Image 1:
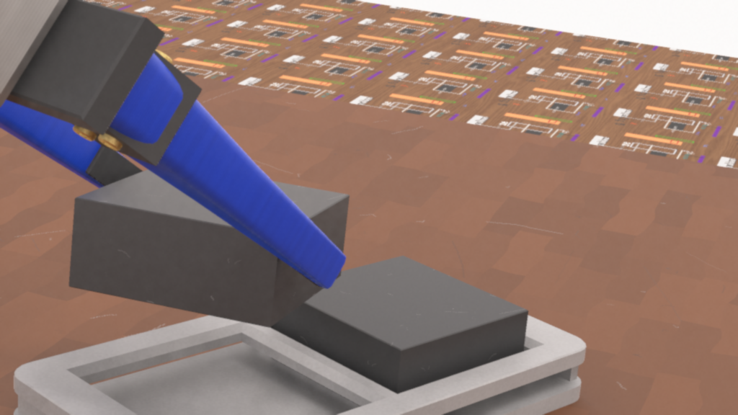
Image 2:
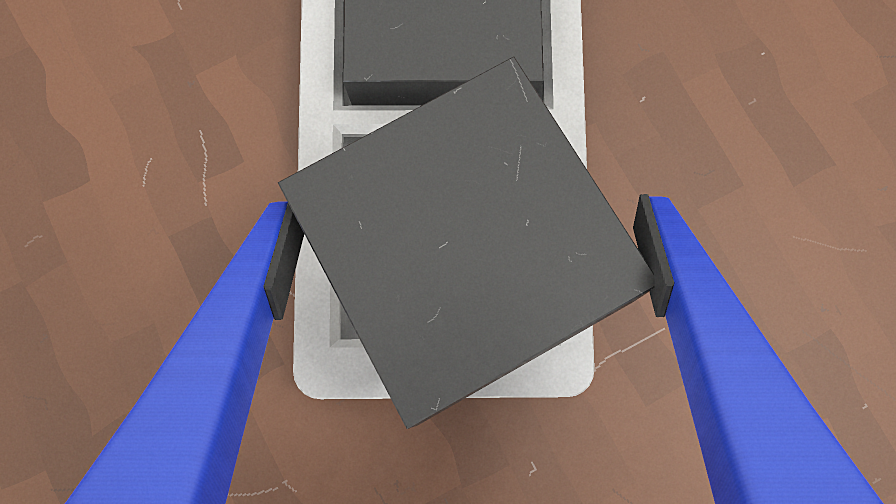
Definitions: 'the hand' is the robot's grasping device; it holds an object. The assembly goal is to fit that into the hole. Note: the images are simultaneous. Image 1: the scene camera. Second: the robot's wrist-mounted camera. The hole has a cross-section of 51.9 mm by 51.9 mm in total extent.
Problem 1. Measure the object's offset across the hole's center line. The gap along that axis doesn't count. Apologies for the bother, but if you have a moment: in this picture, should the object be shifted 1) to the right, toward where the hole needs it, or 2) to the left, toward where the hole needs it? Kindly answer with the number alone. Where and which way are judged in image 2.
2

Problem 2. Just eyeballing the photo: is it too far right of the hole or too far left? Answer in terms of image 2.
It's too far right.

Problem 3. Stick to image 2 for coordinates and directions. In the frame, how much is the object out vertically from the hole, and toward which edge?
10 mm, toward the bottom edge

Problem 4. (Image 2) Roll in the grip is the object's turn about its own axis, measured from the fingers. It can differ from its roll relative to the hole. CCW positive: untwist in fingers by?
-29.0°

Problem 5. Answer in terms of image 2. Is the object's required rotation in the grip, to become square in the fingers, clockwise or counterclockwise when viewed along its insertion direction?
Clockwise

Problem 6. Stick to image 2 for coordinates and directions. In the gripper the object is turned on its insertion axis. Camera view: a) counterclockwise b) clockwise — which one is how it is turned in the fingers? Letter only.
a

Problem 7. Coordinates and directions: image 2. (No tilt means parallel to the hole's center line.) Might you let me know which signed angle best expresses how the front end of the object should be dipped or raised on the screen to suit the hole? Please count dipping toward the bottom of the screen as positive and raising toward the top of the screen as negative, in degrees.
-4.7°

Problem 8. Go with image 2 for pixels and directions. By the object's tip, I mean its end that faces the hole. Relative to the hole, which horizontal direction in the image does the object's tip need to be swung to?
Left

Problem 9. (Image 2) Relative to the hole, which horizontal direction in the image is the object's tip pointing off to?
Right

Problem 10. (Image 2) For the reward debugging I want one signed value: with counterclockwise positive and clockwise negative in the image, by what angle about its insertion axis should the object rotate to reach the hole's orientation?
-28.8°

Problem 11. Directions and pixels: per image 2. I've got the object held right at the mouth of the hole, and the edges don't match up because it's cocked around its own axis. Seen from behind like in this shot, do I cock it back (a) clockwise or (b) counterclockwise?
a

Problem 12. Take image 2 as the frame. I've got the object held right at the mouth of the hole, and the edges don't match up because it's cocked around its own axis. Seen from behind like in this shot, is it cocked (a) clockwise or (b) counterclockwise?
b
